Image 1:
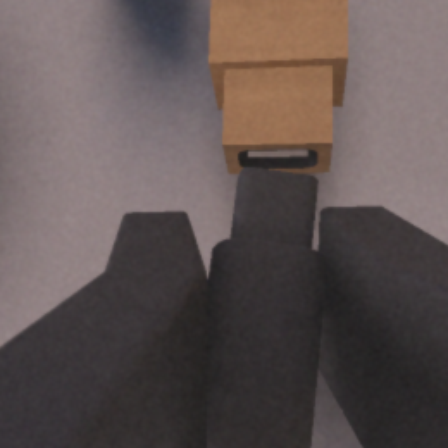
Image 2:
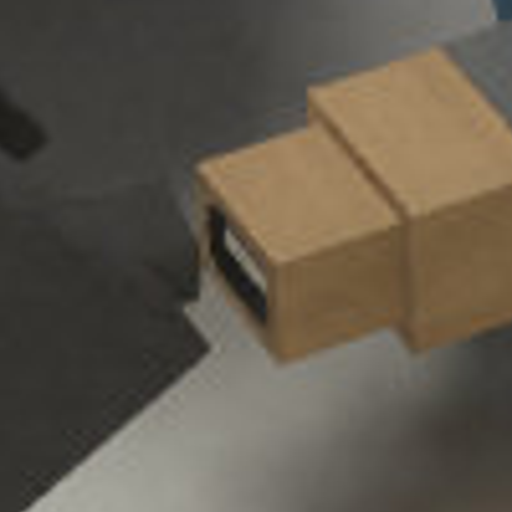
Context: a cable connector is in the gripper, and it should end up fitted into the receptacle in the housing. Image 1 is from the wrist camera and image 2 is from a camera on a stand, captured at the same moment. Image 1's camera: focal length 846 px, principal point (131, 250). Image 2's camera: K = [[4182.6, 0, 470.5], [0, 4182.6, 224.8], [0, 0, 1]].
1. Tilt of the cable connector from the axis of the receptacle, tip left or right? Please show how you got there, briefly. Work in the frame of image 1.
Tip at (277, 179)
30 mm back along its center line: (252, 408)
If it were straight, that would be at (274, 411)
The difference has a component of 22.3 px left
At about 8.37 px/mm, that's 22.3 / 8.37 = 2.7 mm
Its rear end leans asin(2.7 / 30) = 5° that way, so its tip points right
=> right

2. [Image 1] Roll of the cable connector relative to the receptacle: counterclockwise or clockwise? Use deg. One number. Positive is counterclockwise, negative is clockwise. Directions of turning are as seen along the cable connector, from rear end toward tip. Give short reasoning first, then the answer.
Across its tip, its midline runs from (238, 174) to (315, 185)
Matched to the receptacle, that would run from (238, 177) to (316, 182)
So it's rolled about 11° clockwise
=> -11

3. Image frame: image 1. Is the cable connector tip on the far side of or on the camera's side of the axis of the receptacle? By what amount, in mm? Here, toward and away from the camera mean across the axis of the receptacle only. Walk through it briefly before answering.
Image 1: tip at (277, 179), receptacle at (277, 159)
Image 2: tip at (180, 237), receptacle at (237, 265)
Let g be the gap along the axis, d the offset away from image 1's camera, and s the offset to the right in image 1
s ≈ 0.0 mm
In image 1 it looks 2.7 mm out along the axis: 0.93 g + 0.38 d = 2.7
In image 2 it looks -3.6 mm across the axis (down is positive): 0.72 d + 0.7 s = -3.6
Solving: g = 4.9 mm, d = -5.0 mm
=> camera's side, 5.0 mm
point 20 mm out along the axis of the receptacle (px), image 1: (276, 300)
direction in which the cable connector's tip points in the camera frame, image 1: [0.15, -0.94, 0.29]
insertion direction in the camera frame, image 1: [0.06, -0.96, 0.27]
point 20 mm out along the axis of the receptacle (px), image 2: (9, 343)
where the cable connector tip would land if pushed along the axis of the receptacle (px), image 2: (236, 218)
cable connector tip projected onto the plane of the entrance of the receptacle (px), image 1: (277, 145)

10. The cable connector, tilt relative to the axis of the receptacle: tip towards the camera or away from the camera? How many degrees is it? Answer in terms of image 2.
towards, 2°
